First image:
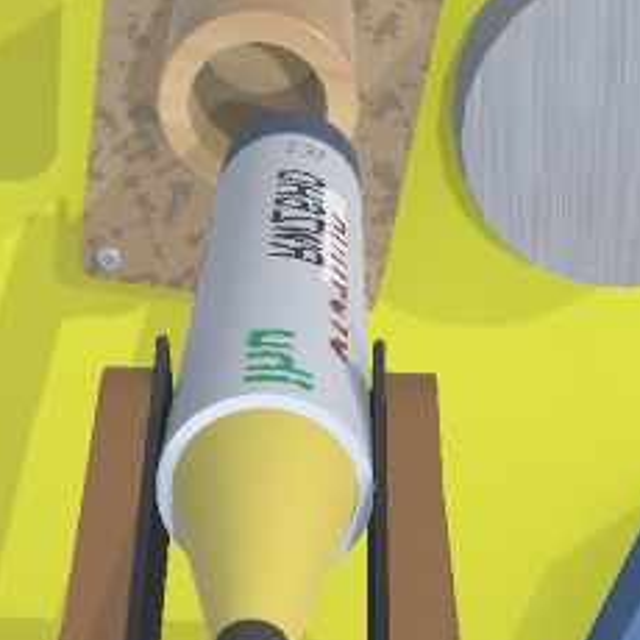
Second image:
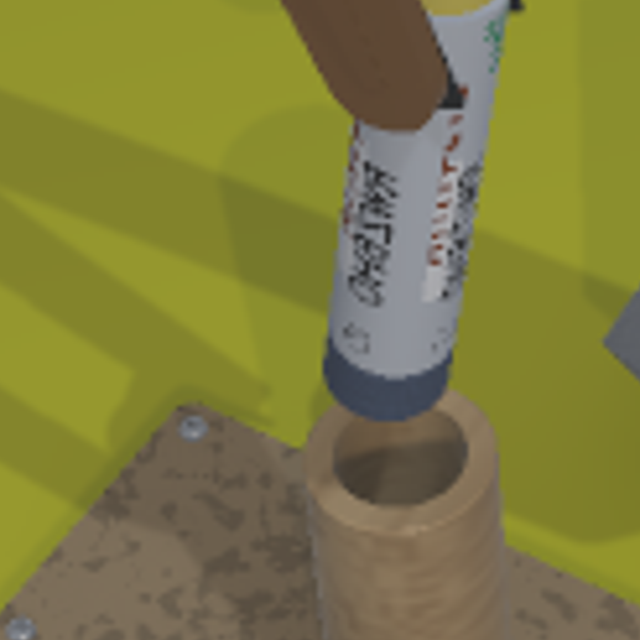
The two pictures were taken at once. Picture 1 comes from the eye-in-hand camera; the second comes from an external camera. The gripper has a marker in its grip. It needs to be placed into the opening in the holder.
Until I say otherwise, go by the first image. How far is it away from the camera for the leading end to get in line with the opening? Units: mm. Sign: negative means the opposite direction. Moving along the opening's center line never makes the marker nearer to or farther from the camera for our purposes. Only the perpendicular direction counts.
1.9
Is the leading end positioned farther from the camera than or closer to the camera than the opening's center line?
Closer
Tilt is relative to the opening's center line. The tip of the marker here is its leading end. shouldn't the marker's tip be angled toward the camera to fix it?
yes
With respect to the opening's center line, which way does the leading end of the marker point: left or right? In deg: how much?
Right, 1.3°
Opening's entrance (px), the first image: (257, 108)
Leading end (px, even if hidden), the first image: (291, 175)
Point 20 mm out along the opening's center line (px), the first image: (253, 170)
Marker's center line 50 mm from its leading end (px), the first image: (279, 324)
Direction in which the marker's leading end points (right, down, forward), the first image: [0.00, -0.43, 0.90]
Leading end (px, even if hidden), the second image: (385, 374)
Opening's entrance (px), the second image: (400, 454)
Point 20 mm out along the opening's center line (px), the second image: (391, 367)
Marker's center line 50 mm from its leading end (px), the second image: (417, 150)
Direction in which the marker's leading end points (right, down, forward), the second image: [-0.17, 0.68, 0.71]
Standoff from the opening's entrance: 24.7 mm
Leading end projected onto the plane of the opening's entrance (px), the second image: (396, 482)
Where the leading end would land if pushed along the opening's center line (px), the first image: (292, 97)
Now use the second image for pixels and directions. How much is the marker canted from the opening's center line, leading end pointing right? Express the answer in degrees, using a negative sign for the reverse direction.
-8.3
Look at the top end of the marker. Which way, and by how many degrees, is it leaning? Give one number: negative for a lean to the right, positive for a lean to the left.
-8.3°
